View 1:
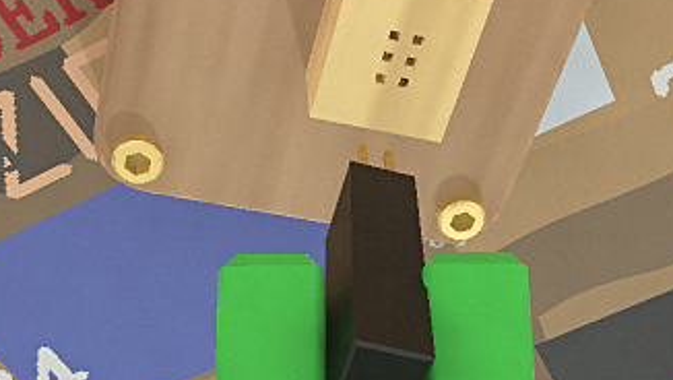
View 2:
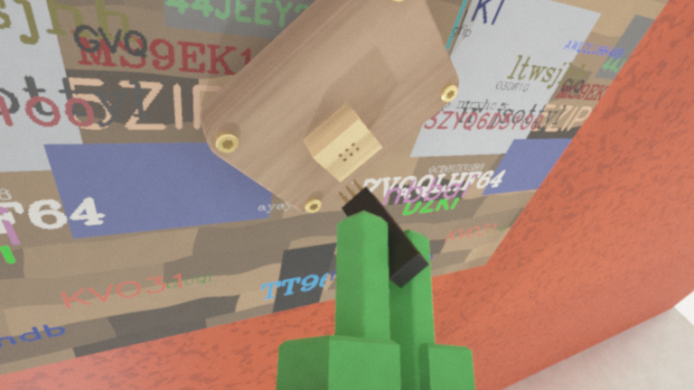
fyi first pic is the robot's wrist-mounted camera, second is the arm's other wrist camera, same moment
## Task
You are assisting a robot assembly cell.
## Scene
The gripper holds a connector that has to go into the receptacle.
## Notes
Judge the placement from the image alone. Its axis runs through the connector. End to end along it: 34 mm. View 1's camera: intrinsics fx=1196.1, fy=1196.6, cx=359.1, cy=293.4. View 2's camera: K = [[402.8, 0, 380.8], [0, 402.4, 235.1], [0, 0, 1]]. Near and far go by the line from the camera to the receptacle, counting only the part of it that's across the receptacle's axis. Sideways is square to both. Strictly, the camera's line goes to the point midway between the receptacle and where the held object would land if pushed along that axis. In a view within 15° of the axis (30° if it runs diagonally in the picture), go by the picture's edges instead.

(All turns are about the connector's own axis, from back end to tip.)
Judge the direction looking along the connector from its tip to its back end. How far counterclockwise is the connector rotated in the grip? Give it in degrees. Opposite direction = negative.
16

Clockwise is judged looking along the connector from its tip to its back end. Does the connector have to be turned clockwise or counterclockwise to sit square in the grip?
clockwise

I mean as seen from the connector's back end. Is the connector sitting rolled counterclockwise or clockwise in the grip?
clockwise

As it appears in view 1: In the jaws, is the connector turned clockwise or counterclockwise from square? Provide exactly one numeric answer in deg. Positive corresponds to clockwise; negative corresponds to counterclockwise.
16
